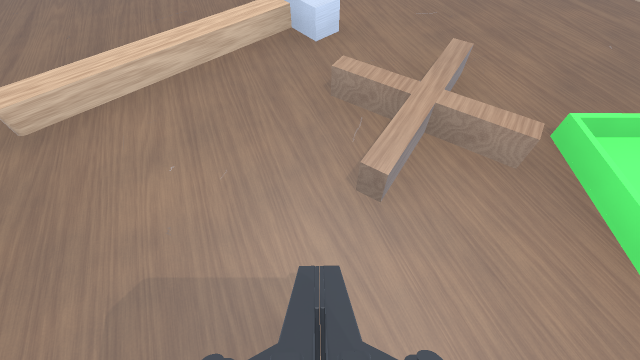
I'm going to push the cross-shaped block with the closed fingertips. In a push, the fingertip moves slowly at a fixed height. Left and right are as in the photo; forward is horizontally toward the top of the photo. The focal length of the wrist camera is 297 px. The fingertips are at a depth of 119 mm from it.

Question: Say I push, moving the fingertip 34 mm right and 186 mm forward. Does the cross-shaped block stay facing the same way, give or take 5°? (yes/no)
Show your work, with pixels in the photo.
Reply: The push goes from (319, 293) to (363, 49).
In the photo, it goes mostly up.
The center of mass is at (422, 107). Projected to the push's height, it's at (424, 103).
The push's line passes left of the center of mass.
Pushing up, left of the center of mass, turns it clockwise.
Answer: no

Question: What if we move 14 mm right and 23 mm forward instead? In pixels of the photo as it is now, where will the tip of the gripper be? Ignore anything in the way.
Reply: (350, 241)

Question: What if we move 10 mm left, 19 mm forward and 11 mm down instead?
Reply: (298, 259)
